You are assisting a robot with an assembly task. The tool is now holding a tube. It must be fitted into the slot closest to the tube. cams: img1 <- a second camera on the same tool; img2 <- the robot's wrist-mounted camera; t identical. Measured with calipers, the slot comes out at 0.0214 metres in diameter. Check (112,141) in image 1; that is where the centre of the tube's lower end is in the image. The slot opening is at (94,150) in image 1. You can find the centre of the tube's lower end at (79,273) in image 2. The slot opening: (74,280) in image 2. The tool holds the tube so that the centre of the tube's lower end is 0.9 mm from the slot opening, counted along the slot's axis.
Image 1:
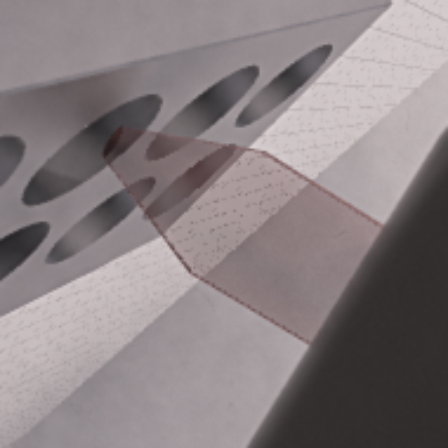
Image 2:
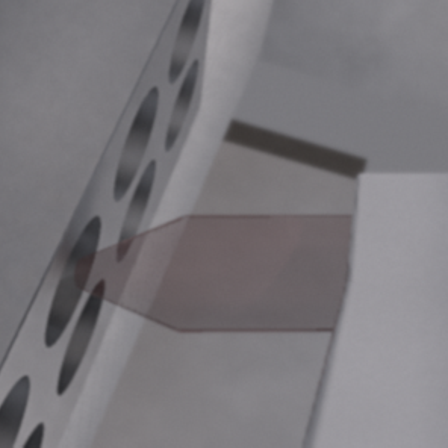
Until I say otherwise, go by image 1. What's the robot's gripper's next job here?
Tilt the tube's back end 18° to the left, pivoting on its tip. Move the tube 2.4 mm to the left and 1.3 mm away from the viewer. Then push it straight in.
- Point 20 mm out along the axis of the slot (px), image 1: (201,273)
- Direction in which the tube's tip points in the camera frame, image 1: [-0.84, -0.52, -0.14]
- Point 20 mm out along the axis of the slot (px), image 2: (197,313)
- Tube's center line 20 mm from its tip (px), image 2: (207,272)
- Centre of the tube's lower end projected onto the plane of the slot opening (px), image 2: (74,271)
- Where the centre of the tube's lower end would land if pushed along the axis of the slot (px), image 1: (107,136)
